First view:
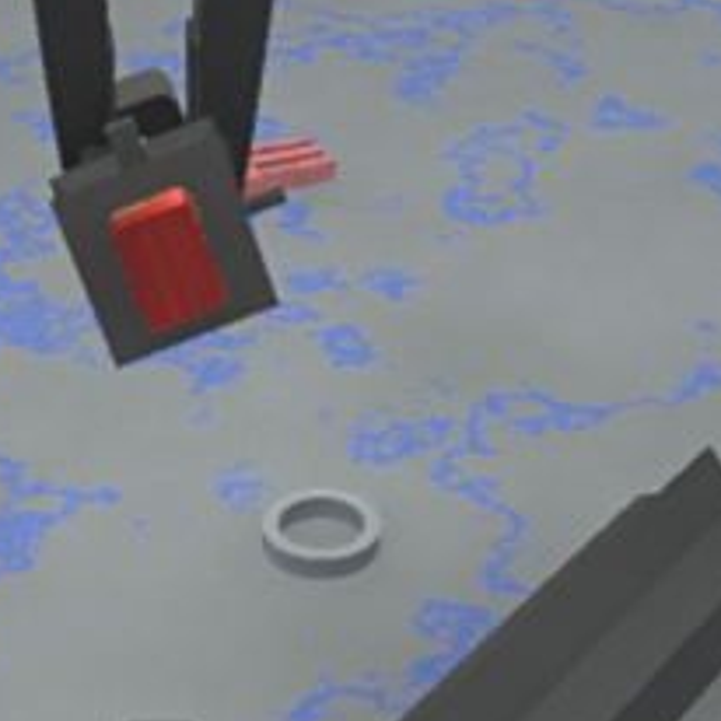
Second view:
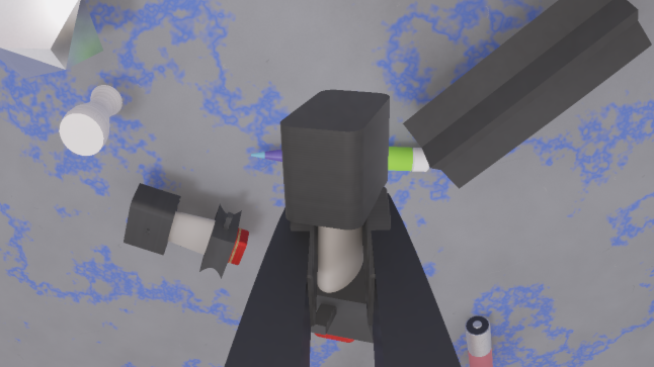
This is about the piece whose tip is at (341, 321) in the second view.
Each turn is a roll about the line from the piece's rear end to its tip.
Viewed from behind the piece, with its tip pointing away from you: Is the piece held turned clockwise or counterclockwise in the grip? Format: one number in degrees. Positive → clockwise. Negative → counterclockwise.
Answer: 18
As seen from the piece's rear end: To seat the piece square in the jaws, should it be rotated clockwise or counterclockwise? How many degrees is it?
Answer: Counterclockwise, 18 degrees
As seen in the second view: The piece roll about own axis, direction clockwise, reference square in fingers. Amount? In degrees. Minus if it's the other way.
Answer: 18
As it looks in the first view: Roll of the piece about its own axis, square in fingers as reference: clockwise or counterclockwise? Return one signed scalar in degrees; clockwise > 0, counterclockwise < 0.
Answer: -18
